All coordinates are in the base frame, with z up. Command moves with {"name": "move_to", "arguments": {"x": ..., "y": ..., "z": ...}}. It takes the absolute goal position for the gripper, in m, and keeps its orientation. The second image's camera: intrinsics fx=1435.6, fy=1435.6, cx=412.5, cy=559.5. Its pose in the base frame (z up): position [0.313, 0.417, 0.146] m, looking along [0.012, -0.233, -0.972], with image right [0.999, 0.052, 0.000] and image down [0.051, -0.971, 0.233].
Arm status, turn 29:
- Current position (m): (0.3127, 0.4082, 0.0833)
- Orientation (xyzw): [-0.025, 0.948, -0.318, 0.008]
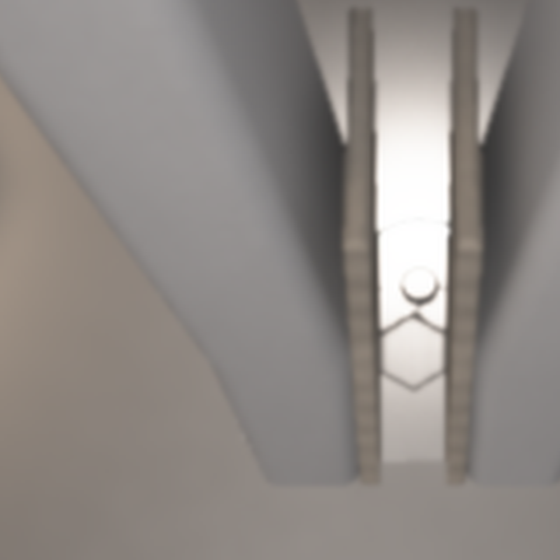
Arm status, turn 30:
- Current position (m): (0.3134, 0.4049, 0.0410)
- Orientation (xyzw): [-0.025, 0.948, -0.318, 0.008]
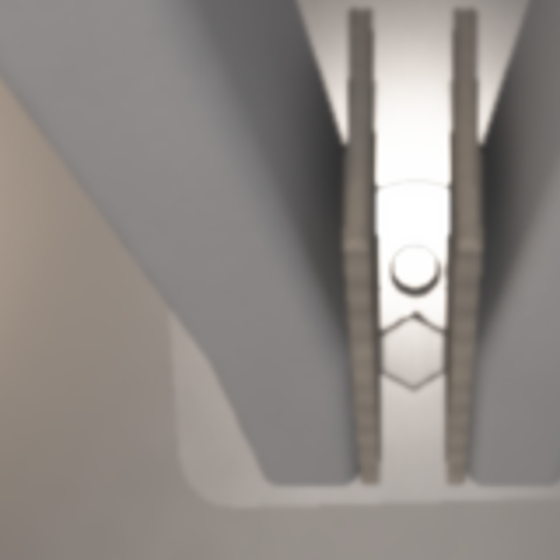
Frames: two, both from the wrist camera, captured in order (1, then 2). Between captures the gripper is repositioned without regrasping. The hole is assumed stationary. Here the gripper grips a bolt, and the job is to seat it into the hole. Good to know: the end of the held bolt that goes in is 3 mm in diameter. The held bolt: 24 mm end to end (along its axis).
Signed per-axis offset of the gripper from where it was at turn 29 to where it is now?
(0.0007, -0.0033, -0.0423)

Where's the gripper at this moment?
(0.3134, 0.4049, 0.0410)

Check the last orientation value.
[-0.025, 0.948, -0.318, 0.008]

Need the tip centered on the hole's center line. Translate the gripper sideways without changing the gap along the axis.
{"name": "move_to", "arguments": {"x": 0.3134, "y": 0.4095, "z": 0.0410}}
